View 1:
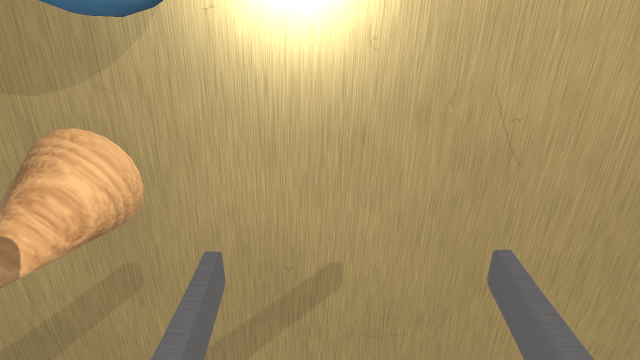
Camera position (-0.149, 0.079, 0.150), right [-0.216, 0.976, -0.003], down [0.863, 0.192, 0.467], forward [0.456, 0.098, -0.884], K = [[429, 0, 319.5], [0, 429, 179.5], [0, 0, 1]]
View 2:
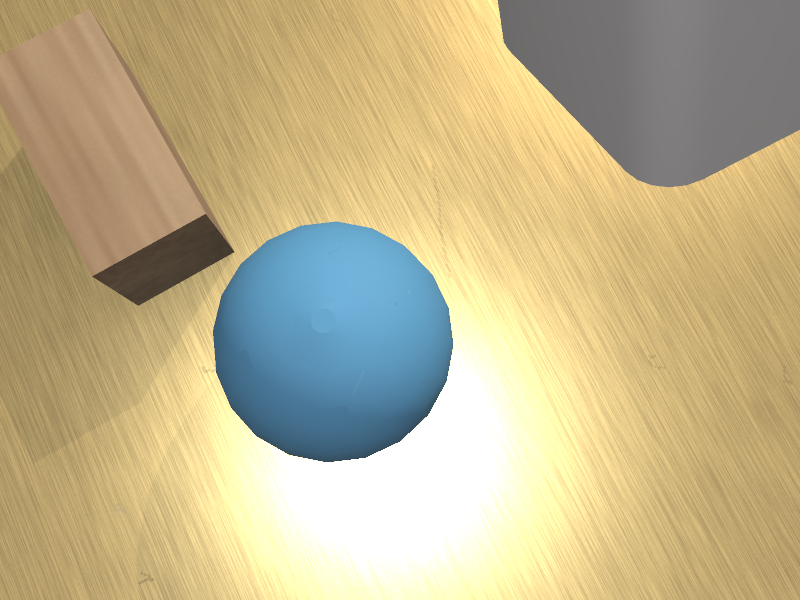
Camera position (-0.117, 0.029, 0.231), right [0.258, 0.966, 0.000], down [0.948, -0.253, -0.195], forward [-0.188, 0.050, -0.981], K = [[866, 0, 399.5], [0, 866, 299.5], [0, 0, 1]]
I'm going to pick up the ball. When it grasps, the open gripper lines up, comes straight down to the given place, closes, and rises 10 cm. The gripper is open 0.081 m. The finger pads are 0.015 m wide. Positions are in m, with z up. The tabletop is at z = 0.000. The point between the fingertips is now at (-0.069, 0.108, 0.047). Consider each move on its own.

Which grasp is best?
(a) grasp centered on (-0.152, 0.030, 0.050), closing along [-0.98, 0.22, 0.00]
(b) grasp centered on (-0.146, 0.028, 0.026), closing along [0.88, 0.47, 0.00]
(b)

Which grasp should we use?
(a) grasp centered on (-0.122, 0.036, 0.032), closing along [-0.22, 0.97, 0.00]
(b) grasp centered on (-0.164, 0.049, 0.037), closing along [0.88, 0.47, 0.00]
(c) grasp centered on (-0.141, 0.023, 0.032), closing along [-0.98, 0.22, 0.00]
(c)

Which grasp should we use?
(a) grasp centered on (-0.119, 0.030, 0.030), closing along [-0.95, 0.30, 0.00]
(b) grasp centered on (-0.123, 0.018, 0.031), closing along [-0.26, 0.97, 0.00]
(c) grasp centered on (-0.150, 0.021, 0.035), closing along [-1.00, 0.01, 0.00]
(c)

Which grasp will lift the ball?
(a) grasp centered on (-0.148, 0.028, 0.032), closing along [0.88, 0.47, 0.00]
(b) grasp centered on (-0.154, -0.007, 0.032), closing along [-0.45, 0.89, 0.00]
(a)
